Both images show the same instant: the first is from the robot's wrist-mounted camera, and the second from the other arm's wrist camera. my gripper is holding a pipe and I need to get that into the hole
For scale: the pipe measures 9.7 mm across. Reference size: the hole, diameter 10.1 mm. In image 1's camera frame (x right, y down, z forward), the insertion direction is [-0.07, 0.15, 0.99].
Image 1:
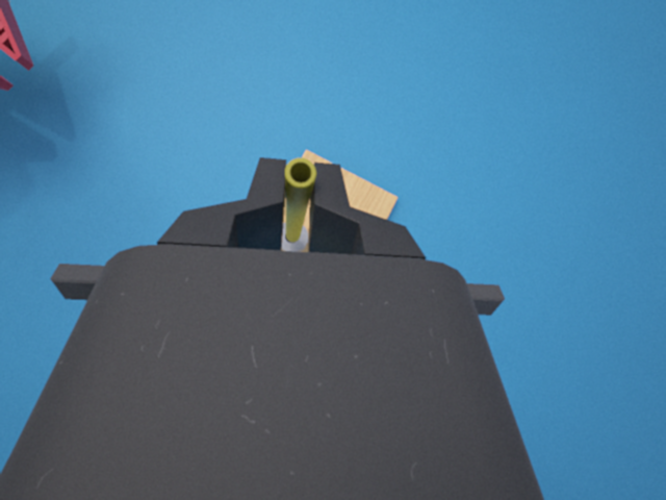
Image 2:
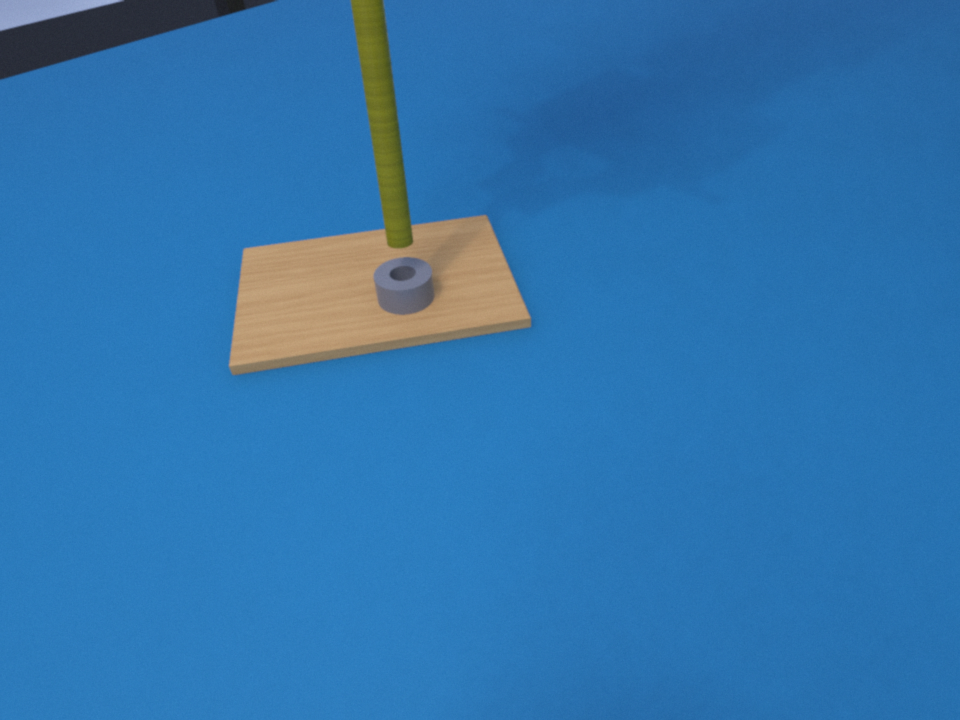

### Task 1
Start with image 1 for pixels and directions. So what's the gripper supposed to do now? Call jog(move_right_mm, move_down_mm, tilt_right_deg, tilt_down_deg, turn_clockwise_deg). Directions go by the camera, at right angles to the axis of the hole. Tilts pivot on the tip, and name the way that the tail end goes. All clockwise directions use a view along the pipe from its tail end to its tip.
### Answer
jog(-1.2, -1.5, -4, -2, 0)
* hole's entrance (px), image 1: [292, 236]
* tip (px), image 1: [293, 234]
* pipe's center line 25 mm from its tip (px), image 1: [293, 228]
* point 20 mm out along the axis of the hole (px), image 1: [290, 230]
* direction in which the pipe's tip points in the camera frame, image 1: [-0.13, 0.11, 0.99]
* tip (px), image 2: [400, 242]
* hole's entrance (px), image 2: [402, 273]
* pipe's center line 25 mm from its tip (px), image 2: [391, 177]
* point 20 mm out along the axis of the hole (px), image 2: [396, 226]
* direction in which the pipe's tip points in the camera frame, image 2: [0.05, 0.79, 0.61]
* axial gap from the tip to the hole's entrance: 12.4 mm
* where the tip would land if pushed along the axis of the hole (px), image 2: [404, 270]
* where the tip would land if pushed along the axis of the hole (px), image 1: [293, 238]
